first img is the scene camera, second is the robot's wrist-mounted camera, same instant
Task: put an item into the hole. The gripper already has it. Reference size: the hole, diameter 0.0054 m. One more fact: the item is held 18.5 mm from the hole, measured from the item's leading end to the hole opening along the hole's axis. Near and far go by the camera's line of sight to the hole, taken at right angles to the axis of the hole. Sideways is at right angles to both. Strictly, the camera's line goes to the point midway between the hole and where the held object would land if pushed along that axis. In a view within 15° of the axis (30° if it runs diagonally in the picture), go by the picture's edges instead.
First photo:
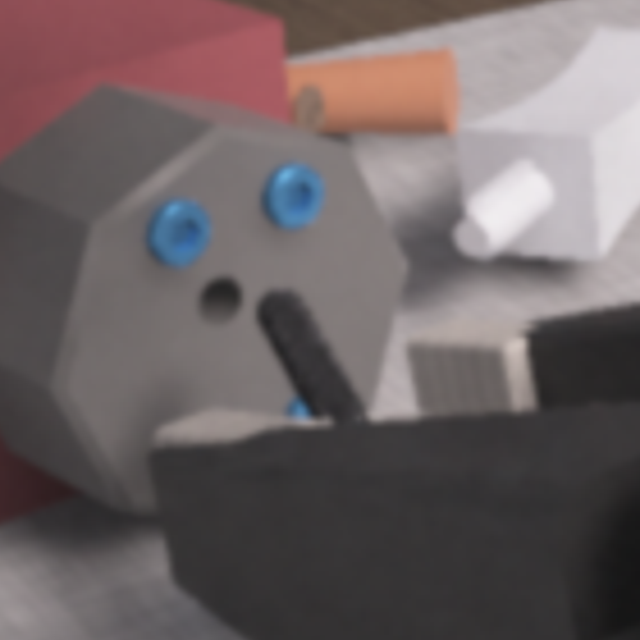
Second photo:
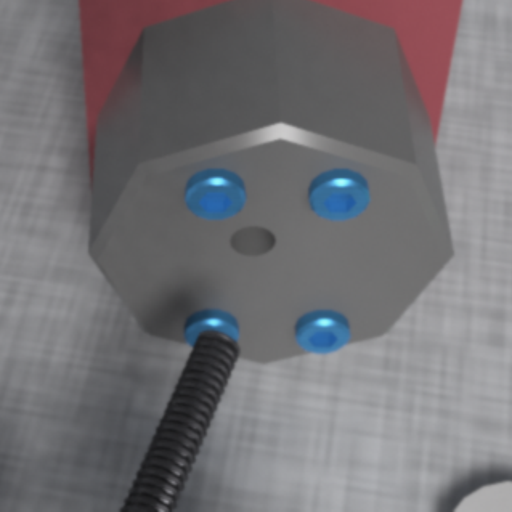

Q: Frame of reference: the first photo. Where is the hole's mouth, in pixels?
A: (220,301)

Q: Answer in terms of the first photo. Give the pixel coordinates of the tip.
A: (279,309)

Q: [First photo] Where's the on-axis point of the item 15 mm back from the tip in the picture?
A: (314,371)

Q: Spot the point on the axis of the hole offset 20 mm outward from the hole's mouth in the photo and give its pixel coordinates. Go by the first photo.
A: (328,348)

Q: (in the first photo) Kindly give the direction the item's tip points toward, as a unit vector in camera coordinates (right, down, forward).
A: [-0.37, -0.22, 0.90]

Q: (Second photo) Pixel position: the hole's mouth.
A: (252,241)

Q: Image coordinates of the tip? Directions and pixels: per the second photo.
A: (219,343)

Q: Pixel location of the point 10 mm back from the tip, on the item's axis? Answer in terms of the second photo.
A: (185,422)

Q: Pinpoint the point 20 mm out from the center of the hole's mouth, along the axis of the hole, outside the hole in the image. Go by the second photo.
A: (259,383)

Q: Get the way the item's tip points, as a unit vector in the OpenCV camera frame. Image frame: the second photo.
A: [0.36, -0.70, 0.62]

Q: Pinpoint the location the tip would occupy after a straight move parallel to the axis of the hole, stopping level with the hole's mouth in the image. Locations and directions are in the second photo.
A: (217,212)

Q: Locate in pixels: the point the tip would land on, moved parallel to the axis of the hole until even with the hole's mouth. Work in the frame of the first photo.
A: (179,266)

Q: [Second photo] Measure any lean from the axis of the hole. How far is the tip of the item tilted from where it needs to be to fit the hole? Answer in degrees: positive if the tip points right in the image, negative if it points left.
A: +21°

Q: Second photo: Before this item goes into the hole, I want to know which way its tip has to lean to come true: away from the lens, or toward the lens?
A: Away from the lens

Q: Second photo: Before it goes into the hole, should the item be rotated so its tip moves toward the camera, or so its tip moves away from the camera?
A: It should be rotated so its tip moves away from the camera.

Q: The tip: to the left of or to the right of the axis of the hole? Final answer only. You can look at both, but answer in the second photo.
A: Left

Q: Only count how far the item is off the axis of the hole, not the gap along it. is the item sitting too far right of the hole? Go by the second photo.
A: no

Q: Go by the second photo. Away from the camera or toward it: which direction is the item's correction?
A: Away from the camera.

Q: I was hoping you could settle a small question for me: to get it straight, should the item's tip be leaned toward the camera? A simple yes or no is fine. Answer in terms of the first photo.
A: Yes

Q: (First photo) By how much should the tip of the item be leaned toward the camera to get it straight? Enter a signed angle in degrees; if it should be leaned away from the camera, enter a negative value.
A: 15°
